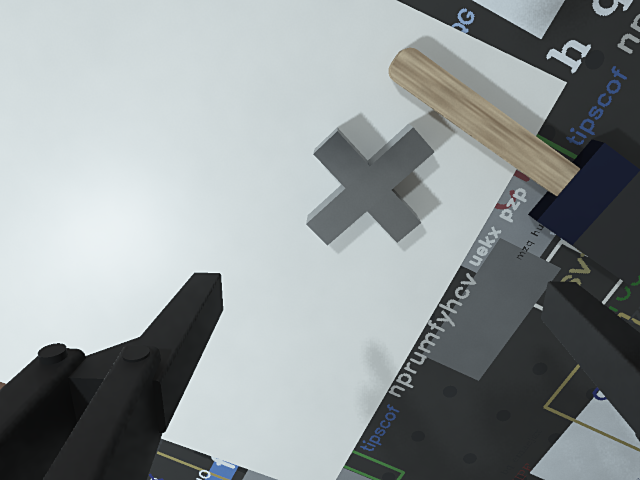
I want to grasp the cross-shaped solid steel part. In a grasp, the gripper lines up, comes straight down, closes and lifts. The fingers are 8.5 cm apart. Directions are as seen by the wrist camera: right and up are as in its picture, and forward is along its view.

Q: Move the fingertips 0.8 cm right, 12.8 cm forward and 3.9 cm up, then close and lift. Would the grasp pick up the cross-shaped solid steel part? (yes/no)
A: no

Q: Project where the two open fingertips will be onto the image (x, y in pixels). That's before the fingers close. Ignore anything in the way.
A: (285, 193) and (445, 196)

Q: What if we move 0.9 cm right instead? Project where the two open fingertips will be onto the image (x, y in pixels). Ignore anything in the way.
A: (255, 292) and (577, 300)

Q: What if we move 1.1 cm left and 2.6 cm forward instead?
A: (206, 283) and (471, 290)

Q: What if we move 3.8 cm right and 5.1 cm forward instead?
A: (351, 277) and (580, 282)
